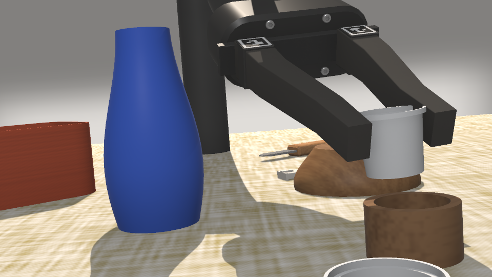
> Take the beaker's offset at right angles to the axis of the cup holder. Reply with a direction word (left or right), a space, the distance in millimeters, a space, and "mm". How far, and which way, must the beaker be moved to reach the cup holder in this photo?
right 6.0 mm
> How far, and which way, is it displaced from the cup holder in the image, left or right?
6.0 mm left
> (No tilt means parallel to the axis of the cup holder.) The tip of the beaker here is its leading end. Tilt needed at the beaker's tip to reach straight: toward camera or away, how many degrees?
Toward, 2°
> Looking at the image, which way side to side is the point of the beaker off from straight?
Right
